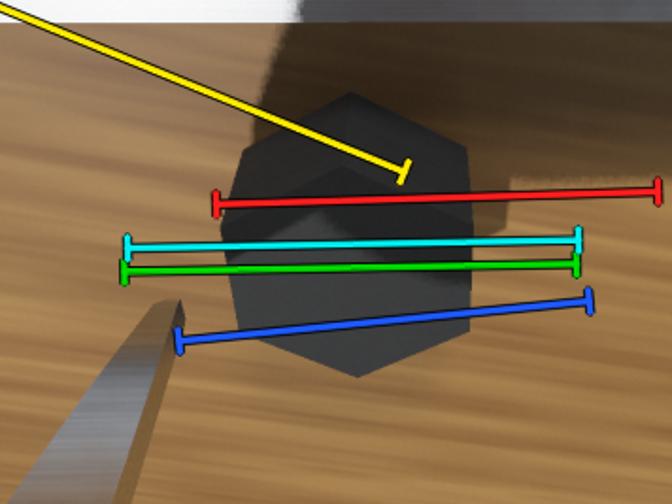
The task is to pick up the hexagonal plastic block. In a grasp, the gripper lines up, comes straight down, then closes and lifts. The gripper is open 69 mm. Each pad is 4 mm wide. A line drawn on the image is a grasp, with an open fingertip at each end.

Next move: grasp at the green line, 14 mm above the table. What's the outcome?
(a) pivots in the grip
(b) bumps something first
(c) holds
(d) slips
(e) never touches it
c
